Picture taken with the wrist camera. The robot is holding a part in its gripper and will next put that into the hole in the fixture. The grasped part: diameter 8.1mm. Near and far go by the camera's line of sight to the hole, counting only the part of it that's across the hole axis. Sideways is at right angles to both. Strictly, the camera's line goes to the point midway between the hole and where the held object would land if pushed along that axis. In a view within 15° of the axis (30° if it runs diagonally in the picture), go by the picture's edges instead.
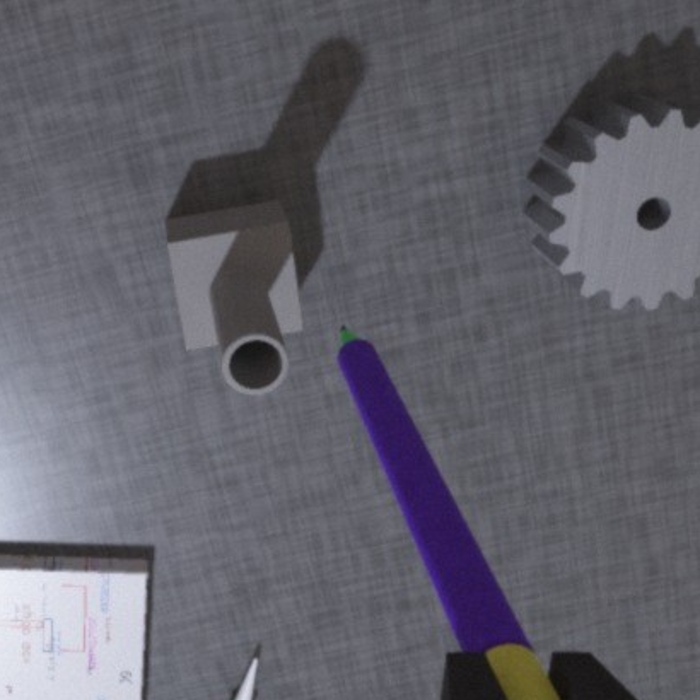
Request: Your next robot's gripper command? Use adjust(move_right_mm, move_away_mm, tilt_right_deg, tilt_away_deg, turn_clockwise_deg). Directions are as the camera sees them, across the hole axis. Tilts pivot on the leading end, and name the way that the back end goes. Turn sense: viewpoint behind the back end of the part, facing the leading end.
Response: adjust(-21.1, 4.1, 0, 0, 0)
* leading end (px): [342, 327]
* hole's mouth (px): [255, 364]
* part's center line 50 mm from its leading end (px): [390, 427]
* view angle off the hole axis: 24°
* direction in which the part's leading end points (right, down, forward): [0.00, -0.38, 0.92]
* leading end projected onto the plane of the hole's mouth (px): [338, 318]
